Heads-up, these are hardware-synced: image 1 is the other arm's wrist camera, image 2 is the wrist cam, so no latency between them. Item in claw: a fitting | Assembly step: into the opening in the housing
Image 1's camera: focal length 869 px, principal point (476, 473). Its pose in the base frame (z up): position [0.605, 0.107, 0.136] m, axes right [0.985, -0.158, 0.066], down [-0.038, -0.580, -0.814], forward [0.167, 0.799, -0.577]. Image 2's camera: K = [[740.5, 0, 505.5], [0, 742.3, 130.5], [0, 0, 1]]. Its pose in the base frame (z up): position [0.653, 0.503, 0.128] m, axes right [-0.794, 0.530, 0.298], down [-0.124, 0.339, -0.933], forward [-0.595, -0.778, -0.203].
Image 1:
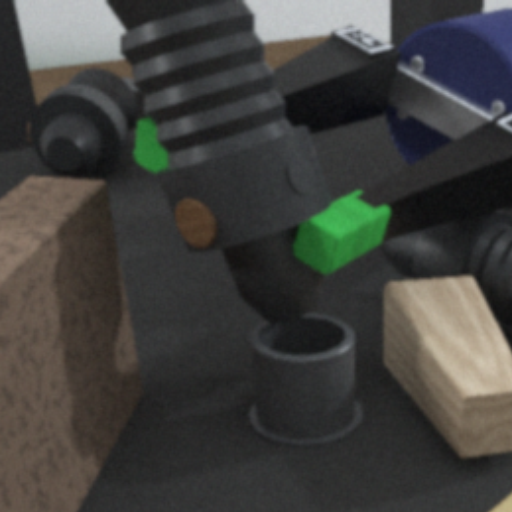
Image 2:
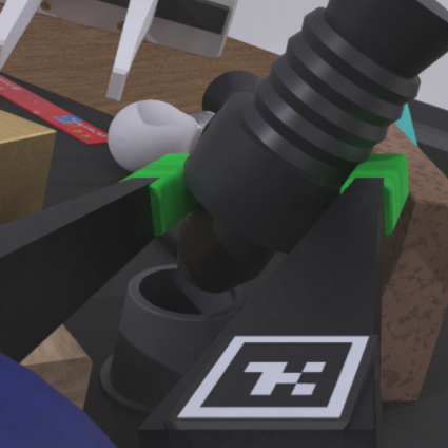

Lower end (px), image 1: (293, 312)
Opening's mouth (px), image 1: (302, 335)
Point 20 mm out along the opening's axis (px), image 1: (298, 265)
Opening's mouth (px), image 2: (188, 290)
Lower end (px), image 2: (203, 273)
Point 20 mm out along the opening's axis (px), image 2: (205, 219)
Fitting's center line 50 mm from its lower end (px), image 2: (315, 120)
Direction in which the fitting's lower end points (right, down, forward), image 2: [-0.61, 0.78, 0.15]
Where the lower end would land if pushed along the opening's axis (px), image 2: (199, 293)
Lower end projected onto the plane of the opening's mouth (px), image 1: (294, 332)

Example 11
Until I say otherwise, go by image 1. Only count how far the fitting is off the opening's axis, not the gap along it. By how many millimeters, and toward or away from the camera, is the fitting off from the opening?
1.8 mm away from the camera.

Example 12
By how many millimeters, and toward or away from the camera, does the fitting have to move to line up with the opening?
1.8 mm toward the camera.

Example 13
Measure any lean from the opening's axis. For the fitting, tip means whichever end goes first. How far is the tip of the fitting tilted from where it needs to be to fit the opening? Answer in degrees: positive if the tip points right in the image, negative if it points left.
+16.9°

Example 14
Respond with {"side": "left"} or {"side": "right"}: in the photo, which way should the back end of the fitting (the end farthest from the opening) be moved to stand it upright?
{"side": "right"}

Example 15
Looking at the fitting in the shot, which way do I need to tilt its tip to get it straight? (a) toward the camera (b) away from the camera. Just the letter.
b

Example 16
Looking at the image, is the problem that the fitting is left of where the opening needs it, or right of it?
It's left of it.

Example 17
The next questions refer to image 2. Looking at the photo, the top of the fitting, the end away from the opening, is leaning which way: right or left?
right

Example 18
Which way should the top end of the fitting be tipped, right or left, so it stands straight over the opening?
It should be tipped left.
